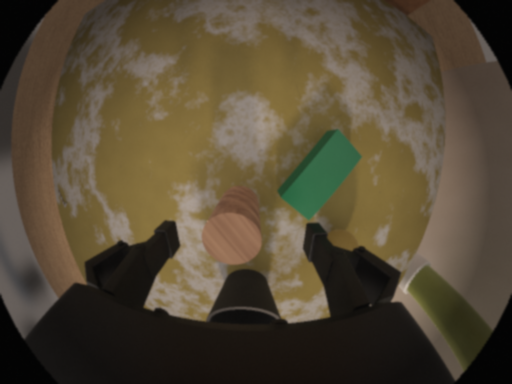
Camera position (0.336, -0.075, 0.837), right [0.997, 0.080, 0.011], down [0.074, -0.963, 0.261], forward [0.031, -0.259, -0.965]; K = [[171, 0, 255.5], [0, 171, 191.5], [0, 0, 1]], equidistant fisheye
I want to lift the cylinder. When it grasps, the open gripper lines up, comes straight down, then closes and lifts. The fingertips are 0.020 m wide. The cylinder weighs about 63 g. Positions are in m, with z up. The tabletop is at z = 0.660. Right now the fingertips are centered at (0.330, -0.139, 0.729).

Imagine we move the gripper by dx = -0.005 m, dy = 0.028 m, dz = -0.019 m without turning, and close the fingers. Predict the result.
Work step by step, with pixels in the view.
Open fingertips: (179, 192) and (297, 193)
Their height above the table: 0.050 m
Way in: clear.
The fingers overlap it by 0.026 m from their tips.
They meet a corner or a slope.
That's too steep for friction to hold.
Answer: It slips out as the fingers close.
